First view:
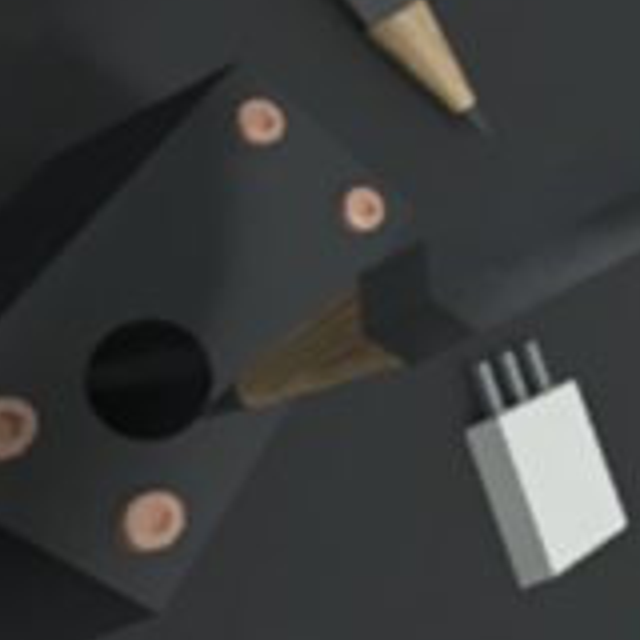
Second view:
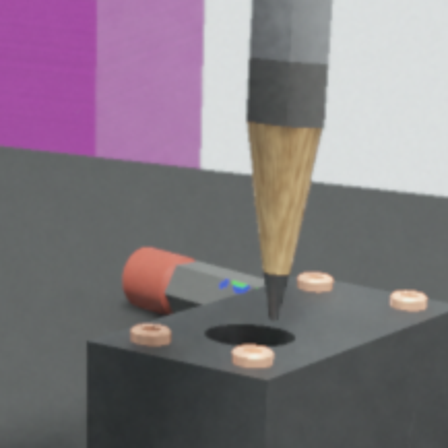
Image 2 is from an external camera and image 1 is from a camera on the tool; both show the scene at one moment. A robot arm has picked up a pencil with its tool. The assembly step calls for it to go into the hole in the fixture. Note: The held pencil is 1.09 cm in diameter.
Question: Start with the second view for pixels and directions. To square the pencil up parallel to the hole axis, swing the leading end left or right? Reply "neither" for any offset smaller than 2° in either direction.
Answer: neither
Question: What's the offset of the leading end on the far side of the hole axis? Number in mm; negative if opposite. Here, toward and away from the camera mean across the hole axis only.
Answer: -4.1
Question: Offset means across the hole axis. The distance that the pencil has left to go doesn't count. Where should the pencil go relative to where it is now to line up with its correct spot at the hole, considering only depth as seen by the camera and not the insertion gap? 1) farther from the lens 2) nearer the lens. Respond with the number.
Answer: 1
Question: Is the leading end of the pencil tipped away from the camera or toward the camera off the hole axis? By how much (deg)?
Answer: toward, 5°
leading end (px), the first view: (204, 414)
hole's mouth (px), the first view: (151, 378)
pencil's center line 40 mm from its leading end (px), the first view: (551, 232)
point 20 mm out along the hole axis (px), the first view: (314, 306)
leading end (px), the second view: (273, 320)
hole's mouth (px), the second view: (249, 335)
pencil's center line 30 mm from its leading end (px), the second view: (287, 69)
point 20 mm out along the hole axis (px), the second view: (255, 175)
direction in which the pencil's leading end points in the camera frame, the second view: [-0.09, 0.95, 0.31]
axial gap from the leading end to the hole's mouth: 3.1 mm
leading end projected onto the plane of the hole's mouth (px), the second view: (272, 345)
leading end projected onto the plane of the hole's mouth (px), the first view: (180, 425)
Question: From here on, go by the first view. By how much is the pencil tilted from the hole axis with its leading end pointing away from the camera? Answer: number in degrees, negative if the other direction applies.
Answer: -3
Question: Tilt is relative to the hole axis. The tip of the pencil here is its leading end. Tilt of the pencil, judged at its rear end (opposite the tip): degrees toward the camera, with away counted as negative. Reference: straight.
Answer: -3°
